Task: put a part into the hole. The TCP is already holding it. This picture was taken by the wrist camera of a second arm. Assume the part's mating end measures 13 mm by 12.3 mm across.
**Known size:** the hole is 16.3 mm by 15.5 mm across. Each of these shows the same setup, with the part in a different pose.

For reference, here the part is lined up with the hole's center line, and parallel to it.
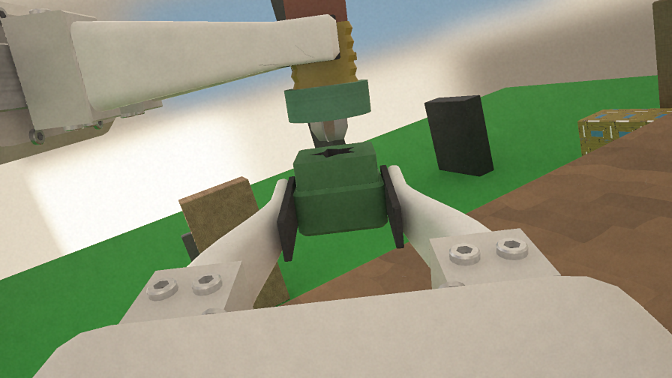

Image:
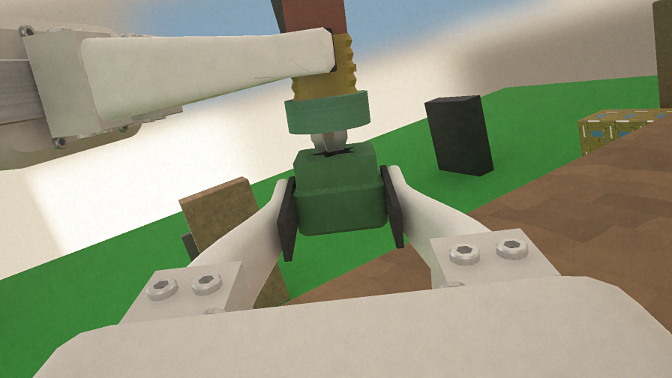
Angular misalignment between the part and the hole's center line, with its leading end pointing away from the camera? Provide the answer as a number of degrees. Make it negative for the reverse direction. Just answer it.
0

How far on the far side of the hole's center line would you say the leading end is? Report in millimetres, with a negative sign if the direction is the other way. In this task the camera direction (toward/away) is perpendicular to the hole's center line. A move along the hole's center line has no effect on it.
0.1

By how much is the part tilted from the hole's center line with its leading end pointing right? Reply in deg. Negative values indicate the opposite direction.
0

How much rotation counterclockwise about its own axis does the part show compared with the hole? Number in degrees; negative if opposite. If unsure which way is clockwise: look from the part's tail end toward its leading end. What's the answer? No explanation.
0

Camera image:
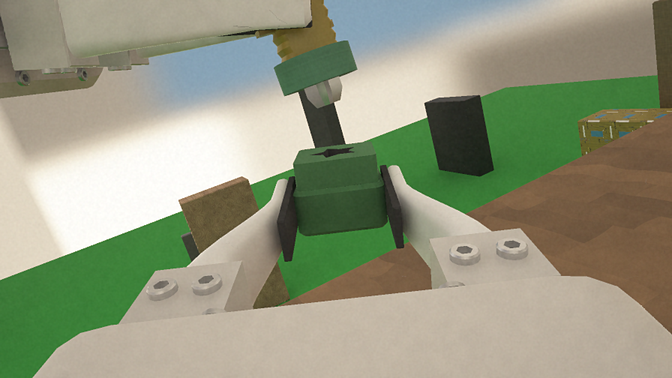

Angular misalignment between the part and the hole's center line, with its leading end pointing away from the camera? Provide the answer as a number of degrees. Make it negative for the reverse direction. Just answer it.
-3

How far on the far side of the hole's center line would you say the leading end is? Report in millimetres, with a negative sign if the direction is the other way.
11.8

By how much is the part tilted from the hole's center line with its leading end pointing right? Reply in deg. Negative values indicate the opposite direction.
12

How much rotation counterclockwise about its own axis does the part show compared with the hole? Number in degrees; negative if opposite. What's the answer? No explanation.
29

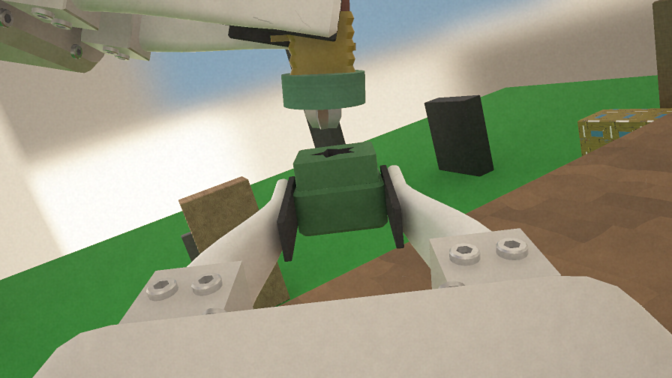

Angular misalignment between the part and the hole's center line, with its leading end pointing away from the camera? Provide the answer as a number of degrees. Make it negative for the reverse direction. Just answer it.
3

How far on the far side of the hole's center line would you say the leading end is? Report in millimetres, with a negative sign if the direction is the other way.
3.1

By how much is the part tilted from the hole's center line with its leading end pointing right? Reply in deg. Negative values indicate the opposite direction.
-5

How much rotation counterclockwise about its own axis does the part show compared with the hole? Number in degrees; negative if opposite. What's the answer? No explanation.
0

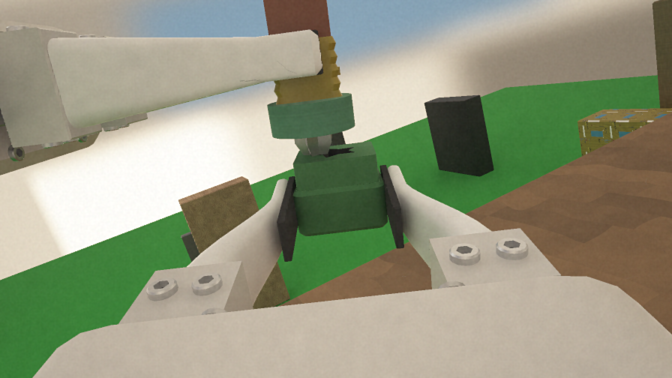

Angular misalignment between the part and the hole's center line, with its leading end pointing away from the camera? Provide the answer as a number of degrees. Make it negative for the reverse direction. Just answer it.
1

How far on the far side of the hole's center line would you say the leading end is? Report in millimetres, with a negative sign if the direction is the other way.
-1.5

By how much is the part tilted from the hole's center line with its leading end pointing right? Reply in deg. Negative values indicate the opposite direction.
0

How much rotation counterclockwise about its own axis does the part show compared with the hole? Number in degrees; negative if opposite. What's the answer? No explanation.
0

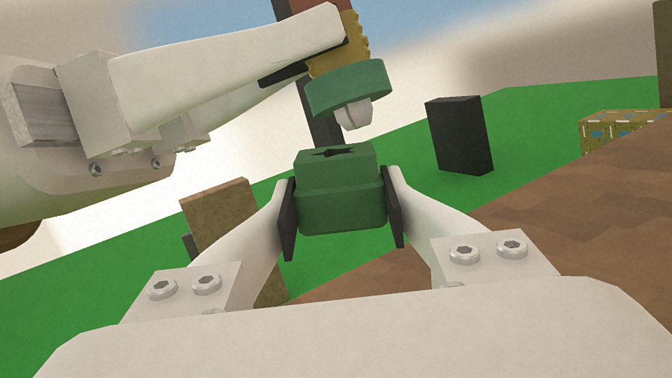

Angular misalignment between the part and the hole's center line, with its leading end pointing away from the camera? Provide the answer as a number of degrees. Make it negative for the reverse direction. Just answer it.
-12

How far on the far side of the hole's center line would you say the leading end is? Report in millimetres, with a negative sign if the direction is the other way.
-0.8

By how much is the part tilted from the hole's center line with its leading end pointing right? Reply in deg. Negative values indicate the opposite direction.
11

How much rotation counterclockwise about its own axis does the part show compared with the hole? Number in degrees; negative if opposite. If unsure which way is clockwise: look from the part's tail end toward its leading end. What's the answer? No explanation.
2

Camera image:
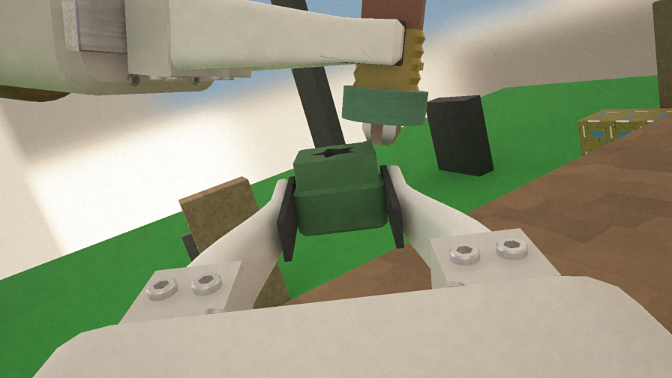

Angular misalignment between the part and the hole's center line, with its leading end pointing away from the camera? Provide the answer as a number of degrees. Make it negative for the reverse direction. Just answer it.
0

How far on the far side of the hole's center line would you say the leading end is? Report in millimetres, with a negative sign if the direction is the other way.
-0.1

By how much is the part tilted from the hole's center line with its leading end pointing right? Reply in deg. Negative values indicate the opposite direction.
-11

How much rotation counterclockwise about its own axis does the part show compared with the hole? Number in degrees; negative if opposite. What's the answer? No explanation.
-19

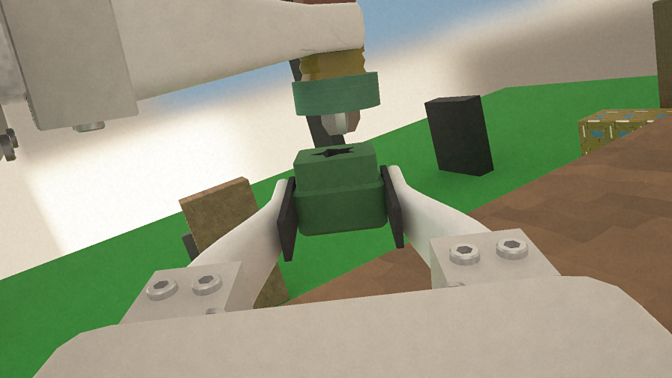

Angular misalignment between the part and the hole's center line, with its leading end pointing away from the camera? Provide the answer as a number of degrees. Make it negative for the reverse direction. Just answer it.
0

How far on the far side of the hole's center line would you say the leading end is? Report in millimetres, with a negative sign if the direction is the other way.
-3.0

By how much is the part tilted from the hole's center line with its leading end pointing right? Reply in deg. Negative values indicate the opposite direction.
0
